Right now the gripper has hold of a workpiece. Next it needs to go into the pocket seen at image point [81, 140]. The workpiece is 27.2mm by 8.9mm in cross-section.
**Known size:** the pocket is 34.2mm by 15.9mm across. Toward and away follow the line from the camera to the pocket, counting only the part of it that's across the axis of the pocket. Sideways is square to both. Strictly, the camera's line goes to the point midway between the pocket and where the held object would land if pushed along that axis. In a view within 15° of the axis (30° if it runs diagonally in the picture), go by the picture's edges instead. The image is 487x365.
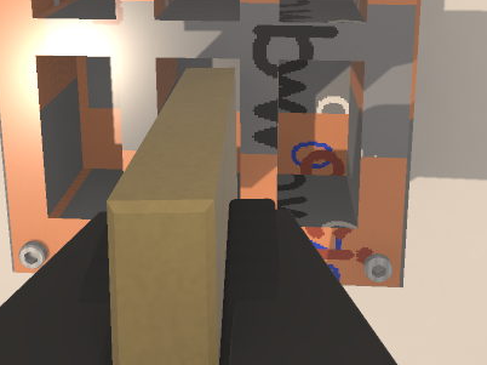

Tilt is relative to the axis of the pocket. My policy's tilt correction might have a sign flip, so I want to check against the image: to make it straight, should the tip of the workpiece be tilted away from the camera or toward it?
The tip should be tilted toward the camera.
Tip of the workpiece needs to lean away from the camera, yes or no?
No
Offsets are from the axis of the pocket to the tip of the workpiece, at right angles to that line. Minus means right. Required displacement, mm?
21.8 mm
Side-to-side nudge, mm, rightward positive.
-21.8 mm
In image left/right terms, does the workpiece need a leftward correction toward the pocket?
Yes
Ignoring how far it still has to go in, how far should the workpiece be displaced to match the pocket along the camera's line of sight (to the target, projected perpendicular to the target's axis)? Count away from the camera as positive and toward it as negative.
+14.6 mm
